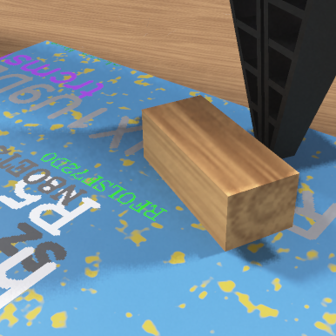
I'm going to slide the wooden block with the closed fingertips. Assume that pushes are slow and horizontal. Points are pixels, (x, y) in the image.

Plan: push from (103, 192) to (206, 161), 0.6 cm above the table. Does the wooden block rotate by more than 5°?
Yes.
